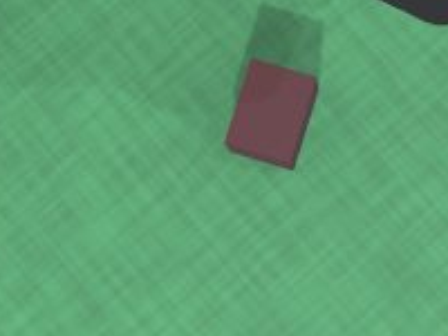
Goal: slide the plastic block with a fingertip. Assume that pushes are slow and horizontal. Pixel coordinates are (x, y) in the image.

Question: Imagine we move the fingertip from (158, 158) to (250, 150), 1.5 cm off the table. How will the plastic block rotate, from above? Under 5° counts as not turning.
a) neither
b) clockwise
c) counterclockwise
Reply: c
